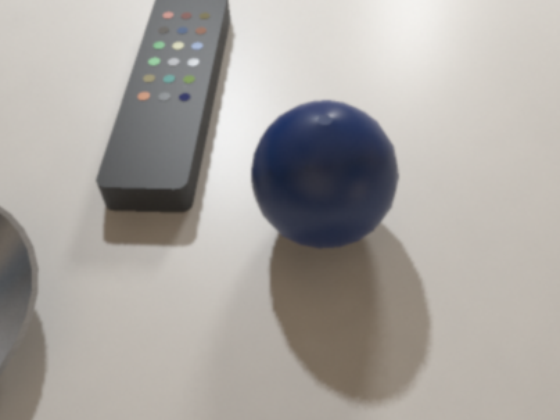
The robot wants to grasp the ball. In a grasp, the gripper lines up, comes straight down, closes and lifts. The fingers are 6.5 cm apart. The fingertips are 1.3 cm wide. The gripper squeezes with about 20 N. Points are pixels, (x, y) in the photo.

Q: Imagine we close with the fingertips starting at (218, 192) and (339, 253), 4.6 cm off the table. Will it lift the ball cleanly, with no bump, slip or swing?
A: No.
